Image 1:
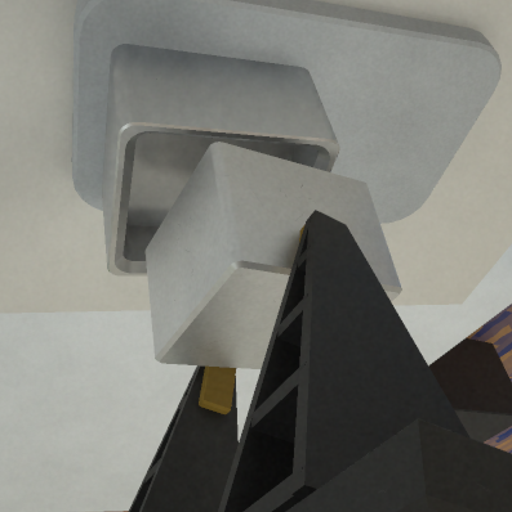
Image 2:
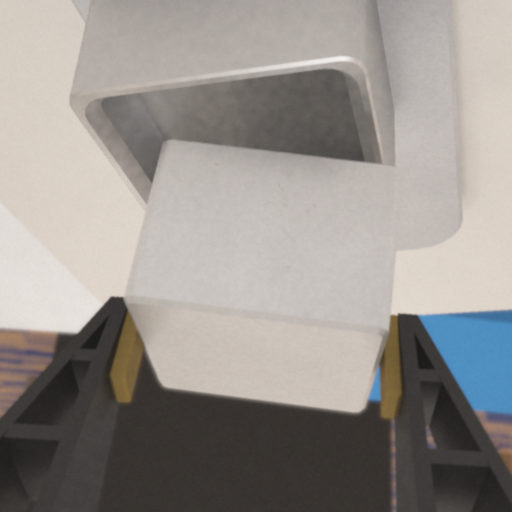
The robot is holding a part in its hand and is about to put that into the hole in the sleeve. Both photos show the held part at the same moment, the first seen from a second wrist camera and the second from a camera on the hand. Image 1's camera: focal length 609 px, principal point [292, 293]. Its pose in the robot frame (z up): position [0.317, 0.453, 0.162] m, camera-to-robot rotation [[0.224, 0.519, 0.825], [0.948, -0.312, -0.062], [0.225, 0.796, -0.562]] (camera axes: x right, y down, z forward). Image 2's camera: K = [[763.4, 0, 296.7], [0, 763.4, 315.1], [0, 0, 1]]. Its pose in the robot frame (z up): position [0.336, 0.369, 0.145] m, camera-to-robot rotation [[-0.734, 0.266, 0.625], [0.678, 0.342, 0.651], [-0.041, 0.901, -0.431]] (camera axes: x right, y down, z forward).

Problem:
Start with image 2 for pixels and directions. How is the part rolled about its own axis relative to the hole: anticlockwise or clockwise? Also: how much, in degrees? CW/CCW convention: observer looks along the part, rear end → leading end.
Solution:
clockwise, 14°
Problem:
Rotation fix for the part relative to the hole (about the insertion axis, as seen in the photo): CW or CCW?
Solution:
CCW
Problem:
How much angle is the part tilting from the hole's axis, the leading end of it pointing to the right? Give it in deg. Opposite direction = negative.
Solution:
5
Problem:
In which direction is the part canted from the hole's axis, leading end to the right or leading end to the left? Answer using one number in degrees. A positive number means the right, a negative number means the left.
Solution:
5
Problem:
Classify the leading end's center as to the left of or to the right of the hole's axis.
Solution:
right
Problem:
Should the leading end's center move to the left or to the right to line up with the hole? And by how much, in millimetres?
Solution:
left, 6 mm
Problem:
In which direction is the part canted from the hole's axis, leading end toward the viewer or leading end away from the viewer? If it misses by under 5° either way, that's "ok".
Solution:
ok
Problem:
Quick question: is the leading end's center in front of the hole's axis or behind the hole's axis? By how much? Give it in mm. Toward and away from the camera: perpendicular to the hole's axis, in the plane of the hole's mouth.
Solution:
behind, 4 mm
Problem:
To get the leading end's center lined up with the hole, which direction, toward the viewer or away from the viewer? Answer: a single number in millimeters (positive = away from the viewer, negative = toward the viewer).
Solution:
-4
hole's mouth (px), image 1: [218, 213]
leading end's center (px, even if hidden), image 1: [253, 216]
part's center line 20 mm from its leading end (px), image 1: [270, 299]
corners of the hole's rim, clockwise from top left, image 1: [137, 138], [323, 153], [276, 268], [123, 267]
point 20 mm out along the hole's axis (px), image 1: [234, 288]
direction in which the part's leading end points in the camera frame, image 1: [-0.19, -0.85, 0.49]
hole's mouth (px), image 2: [248, 171]
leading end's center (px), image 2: [282, 214]
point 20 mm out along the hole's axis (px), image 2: [239, 282]
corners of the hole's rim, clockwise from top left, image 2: [93, 109], [342, 77], [376, 222], [181, 239]
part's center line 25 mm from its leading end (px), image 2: [259, 356]
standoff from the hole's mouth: 5 mm
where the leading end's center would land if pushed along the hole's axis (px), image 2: [284, 190]
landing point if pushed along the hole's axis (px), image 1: [249, 200]
